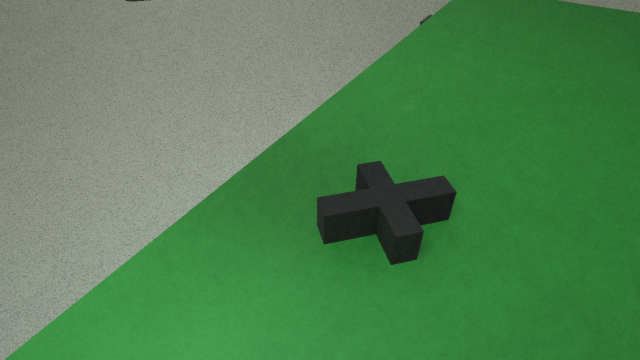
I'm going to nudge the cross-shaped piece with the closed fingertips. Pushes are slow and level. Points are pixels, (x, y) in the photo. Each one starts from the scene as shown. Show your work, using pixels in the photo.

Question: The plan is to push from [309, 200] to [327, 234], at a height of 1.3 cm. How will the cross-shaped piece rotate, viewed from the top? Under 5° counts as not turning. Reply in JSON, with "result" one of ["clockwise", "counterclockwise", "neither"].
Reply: Center of mass: [385, 209]
Looking along the push, its line passes 5.7 cm right of the center of mass.
Pushing on the right turns it counterclockwise.
Answer: {"result": "counterclockwise"}

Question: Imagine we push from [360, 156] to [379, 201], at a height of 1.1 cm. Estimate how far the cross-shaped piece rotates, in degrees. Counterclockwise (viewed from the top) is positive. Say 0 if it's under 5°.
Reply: Center of mass: [385, 209]
The line of the push goes through the center of mass.
That leaves almost no lever to turn it.
Answer: 0

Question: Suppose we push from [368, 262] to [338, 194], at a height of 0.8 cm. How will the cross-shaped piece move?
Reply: Center of mass: [385, 209]
Looking along the push, its line passes 3.1 cm left of the center of mass.
Pushing on the left turns it clockwise.
Answer: It slides, and turns clockwise by about 50° (seen from above).

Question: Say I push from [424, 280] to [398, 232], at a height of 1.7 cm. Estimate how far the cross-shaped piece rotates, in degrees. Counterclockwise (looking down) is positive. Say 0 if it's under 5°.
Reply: Center of mass: [385, 209]
The line of the push goes through the center of mass.
That leaves almost no lever to turn it.
Answer: 0

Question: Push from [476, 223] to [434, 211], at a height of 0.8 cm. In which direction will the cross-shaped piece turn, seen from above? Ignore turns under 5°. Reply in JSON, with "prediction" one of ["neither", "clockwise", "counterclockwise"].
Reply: Center of mass: [385, 209]
Looking along the push, its line passes 2.4 cm right of the center of mass.
Pushing on the right turns it counterclockwise.
Answer: {"prediction": "counterclockwise"}

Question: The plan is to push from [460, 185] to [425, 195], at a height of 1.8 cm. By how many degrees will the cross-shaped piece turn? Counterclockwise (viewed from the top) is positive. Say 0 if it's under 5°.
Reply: Center of mass: [385, 209]
Looking along the push, its line passes 0.2 cm right of the center of mass.
That leaves almost no lever to turn it.
Answer: 0
